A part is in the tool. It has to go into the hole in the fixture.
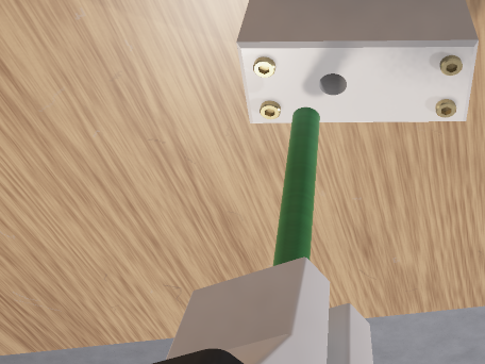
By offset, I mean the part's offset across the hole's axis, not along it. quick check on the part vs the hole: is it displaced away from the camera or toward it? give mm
away from the camera, 4.5 mm

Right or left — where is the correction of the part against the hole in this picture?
Right
